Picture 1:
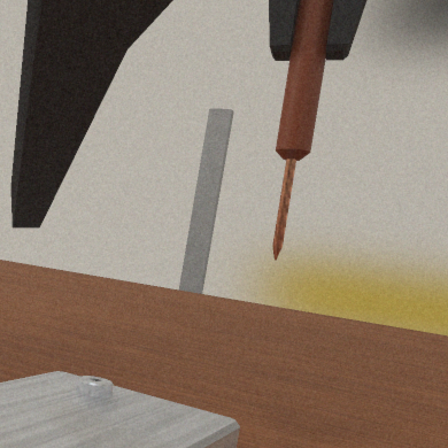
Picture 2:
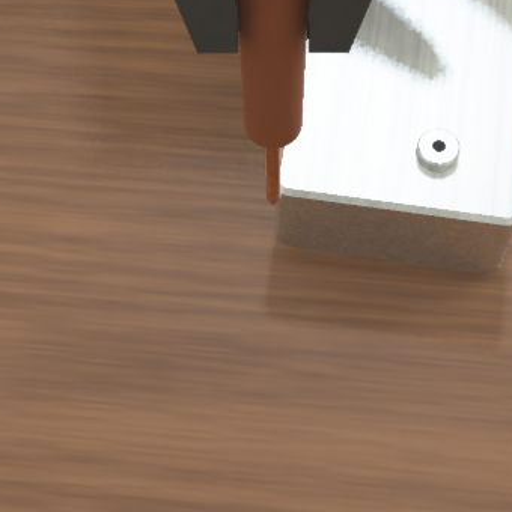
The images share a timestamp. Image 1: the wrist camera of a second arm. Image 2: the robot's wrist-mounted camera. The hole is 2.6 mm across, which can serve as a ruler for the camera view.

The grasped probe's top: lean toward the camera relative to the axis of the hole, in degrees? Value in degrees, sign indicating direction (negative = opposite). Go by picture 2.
1

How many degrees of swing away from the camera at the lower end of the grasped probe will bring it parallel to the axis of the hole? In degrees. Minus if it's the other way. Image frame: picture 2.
-1
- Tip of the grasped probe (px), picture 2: [273, 204]
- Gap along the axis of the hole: 31 mm
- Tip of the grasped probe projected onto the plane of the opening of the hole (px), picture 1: [251, 391]
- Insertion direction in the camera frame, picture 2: [0.02, 0.47, 0.88]
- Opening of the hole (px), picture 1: [95, 379]
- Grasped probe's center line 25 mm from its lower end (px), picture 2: [273, 122]
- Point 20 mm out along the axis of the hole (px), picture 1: [109, 291]
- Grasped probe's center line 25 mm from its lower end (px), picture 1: [292, 151]
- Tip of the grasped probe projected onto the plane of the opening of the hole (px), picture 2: [277, 283]
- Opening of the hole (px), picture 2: [438, 145]
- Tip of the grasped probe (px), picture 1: [275, 260]
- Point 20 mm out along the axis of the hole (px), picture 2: [452, 87]

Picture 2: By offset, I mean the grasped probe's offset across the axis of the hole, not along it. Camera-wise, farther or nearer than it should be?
Nearer

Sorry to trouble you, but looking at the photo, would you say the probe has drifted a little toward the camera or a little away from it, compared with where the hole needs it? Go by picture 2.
toward
